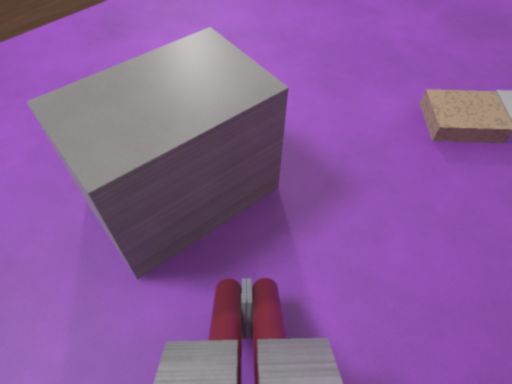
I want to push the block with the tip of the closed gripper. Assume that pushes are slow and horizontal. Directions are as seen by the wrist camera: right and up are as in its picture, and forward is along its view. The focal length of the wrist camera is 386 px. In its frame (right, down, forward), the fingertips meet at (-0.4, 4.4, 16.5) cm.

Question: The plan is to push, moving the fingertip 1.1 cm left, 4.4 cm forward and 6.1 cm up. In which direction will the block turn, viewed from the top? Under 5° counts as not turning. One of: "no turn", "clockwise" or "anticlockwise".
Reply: anticlockwise

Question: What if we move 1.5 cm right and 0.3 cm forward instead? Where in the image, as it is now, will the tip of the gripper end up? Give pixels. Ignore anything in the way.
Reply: (282, 293)

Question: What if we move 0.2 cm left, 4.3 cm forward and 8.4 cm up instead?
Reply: (244, 117)
